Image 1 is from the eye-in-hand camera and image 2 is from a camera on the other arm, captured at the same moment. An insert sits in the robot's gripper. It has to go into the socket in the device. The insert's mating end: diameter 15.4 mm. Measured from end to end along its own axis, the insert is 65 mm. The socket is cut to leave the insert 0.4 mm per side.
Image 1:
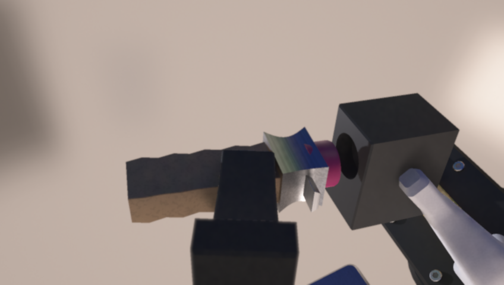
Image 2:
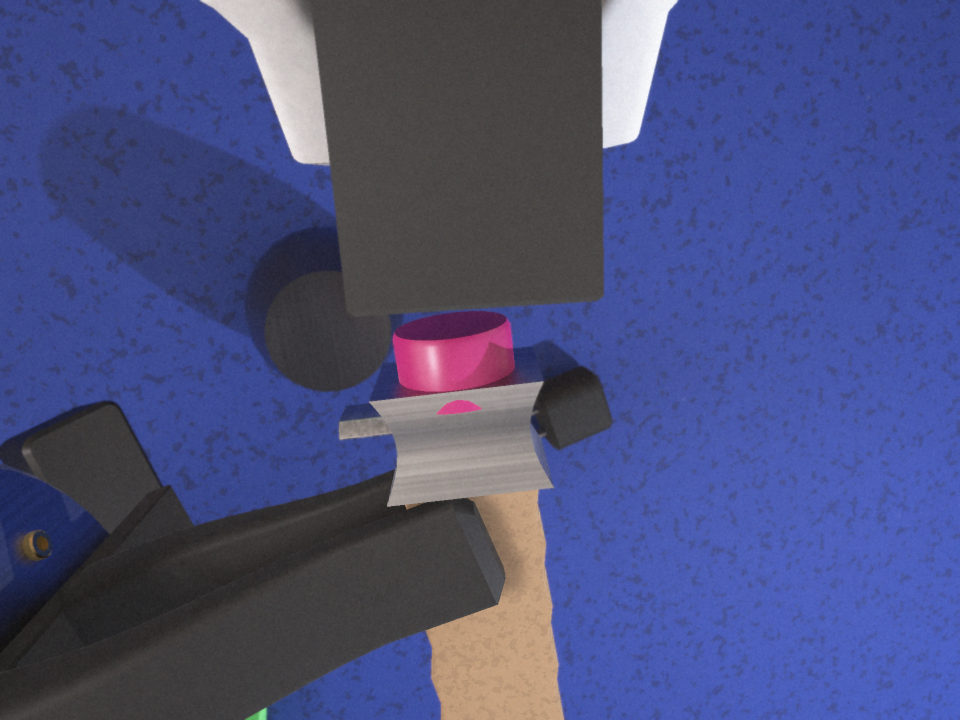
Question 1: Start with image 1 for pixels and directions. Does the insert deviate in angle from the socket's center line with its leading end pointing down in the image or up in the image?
Down

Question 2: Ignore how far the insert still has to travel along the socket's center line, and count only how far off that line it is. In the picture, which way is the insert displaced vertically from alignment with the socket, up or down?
Down

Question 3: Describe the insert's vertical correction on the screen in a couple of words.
Move it up

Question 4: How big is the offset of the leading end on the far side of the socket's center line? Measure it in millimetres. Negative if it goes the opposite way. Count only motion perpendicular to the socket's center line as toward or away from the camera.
-3.6

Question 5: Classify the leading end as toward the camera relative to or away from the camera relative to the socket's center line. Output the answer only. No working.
Toward

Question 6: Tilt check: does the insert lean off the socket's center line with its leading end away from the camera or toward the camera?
Toward

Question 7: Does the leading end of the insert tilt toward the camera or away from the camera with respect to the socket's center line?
Toward

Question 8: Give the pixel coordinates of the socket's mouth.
(346, 156)

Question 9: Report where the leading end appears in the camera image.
(331, 162)

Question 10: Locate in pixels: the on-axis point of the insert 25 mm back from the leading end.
(257, 173)

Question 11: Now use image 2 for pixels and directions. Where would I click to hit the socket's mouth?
(474, 266)

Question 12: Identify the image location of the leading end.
(450, 324)

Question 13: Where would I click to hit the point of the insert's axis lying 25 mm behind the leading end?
(473, 498)

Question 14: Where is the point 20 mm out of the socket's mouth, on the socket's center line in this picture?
(483, 416)

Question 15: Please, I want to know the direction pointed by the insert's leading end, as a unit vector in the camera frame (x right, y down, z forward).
[-0.12, -0.95, -0.29]

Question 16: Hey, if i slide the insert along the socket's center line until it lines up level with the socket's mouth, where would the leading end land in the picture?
(446, 265)

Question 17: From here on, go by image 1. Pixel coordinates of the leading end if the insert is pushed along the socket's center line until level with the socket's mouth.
(352, 159)

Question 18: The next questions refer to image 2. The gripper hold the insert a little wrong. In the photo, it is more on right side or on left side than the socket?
Left side
